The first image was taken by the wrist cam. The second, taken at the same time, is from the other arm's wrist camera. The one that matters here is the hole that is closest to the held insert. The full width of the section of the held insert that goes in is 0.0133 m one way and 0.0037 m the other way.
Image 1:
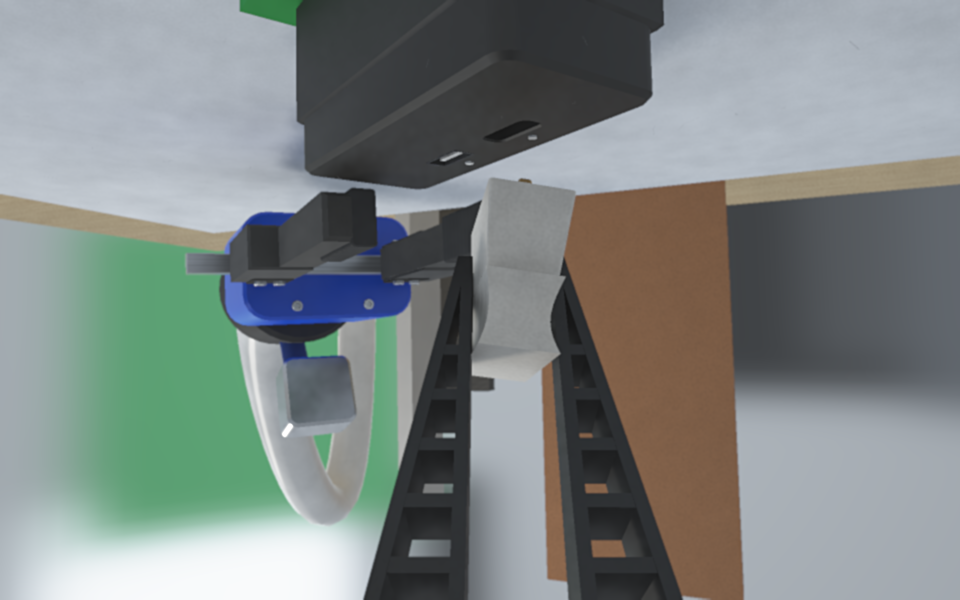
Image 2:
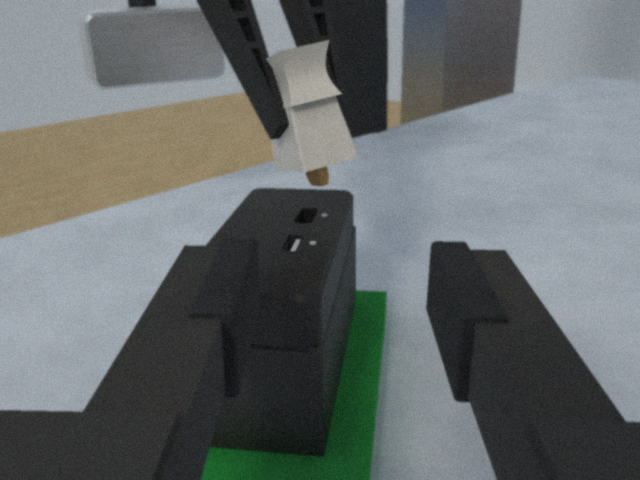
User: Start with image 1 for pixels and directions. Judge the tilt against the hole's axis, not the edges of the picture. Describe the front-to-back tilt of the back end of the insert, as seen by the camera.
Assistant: Leaning toward the camera
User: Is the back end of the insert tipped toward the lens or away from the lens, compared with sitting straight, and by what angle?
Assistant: Toward the lens, 14°
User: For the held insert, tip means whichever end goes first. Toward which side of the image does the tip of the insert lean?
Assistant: Right
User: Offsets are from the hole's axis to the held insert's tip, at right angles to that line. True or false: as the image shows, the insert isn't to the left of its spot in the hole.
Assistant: True
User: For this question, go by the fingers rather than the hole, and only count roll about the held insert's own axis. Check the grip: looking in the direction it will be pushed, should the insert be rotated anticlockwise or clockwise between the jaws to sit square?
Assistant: It should be rotated anticlockwise between the jaws.
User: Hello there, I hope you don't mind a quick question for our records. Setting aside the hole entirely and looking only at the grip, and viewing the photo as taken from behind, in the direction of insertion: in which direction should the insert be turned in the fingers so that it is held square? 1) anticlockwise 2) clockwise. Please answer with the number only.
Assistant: 1
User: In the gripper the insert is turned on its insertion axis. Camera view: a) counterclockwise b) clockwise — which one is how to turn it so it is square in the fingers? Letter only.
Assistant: a
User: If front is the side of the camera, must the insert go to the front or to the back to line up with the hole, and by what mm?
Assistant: To the front, 6 mm.
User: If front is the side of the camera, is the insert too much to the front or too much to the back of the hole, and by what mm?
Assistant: Too much to the back, 6 mm.
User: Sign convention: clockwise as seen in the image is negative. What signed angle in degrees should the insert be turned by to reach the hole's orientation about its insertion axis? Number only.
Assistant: -29
